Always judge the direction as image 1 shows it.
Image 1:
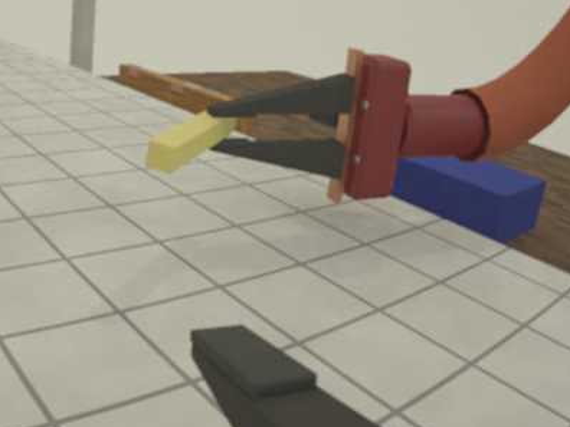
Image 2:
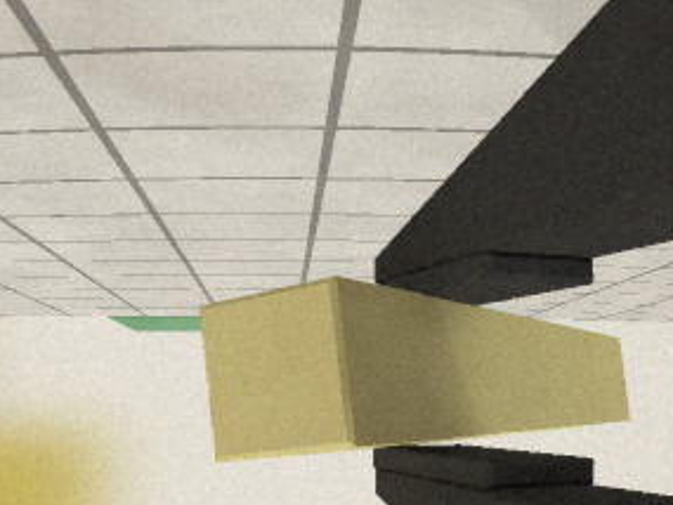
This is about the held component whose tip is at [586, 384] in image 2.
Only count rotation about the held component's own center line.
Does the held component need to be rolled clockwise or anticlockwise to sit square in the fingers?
Anticlockwise
